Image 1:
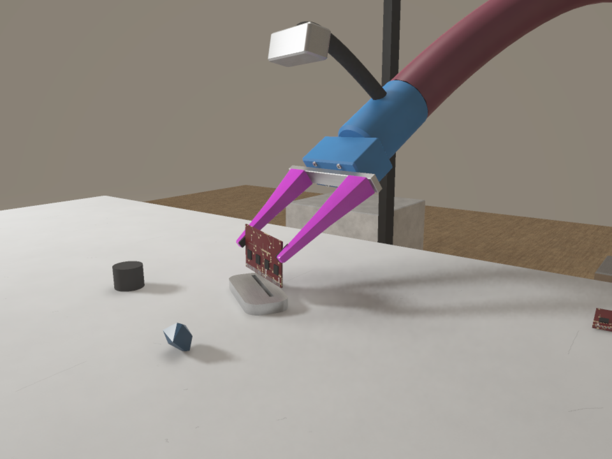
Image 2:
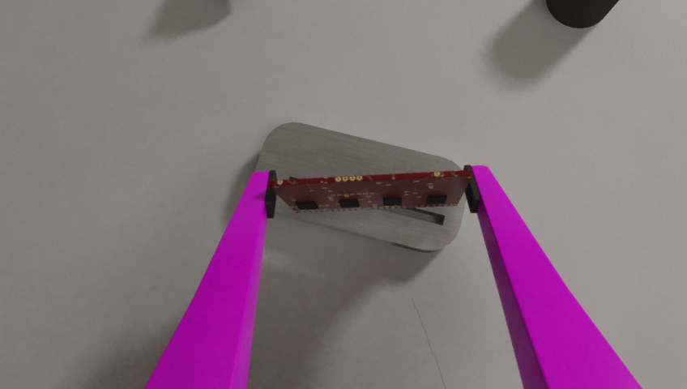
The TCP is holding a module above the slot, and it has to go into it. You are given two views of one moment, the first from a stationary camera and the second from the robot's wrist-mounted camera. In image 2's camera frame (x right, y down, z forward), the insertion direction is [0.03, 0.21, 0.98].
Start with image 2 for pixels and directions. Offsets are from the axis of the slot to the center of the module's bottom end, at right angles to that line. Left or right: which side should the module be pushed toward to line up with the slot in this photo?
left

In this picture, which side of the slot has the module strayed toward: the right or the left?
It has strayed toward the right.

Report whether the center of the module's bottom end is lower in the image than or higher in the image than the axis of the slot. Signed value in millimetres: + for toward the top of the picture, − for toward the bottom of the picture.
-4

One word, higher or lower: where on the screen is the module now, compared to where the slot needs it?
lower

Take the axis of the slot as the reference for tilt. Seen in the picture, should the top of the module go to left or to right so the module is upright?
right

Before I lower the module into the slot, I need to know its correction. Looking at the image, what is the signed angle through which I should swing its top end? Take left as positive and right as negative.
-4.7°

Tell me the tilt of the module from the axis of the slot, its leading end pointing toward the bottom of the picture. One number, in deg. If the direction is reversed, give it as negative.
1.4

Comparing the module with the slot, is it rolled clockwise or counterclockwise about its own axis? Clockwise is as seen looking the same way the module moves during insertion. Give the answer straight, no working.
counterclockwise
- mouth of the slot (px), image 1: (261, 285)
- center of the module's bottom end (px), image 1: (263, 276)
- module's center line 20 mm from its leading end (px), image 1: (263, 254)
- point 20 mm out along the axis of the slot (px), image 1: (261, 262)
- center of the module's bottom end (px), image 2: (375, 207)
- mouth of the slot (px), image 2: (365, 200)
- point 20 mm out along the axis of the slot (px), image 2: (365, 188)
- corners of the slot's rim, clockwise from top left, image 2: (289, 176), (445, 215), (442, 225), (286, 185)
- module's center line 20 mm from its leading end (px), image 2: (372, 194)
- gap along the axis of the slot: 6 mm
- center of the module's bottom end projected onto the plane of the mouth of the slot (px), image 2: (374, 210)
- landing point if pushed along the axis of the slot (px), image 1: (263, 283)

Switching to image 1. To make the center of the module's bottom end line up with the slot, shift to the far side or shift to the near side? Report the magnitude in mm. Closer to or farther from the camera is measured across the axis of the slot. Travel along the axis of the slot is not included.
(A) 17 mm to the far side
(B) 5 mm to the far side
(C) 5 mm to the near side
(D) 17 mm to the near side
C

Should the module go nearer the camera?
Yes
